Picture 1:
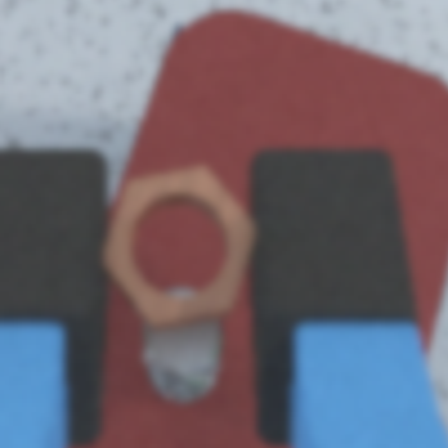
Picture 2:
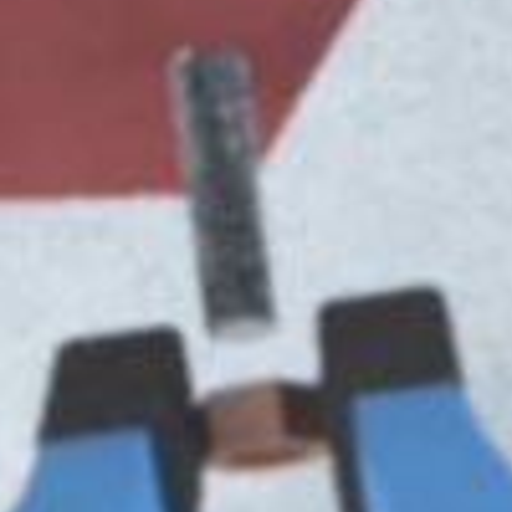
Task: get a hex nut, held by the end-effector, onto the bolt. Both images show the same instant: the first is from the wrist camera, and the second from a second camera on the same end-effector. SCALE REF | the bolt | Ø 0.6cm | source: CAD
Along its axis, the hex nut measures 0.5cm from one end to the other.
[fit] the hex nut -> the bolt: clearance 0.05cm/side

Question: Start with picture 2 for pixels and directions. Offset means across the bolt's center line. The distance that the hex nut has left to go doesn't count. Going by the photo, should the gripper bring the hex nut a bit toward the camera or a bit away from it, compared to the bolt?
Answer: A bit toward the camera, 4.6 mm.

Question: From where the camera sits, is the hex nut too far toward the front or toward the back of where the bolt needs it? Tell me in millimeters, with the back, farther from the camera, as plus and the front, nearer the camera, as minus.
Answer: +4.6 mm

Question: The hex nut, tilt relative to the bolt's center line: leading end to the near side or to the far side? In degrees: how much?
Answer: 0°
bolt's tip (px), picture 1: (183, 330)
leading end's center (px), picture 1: (179, 255)
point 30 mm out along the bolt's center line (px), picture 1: (184, 267)
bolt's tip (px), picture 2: (241, 333)
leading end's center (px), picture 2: (258, 395)
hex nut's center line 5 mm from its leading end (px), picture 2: (266, 456)
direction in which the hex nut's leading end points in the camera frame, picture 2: [-0.13, -0.96, 0.24]
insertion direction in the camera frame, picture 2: [-0.13, -0.96, 0.24]
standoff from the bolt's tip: 3.8 mm
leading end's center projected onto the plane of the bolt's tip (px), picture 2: (252, 348)
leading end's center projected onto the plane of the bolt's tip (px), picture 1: (179, 263)

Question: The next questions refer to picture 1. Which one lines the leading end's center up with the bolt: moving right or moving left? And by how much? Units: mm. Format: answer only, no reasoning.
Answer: right, 0.3 mm
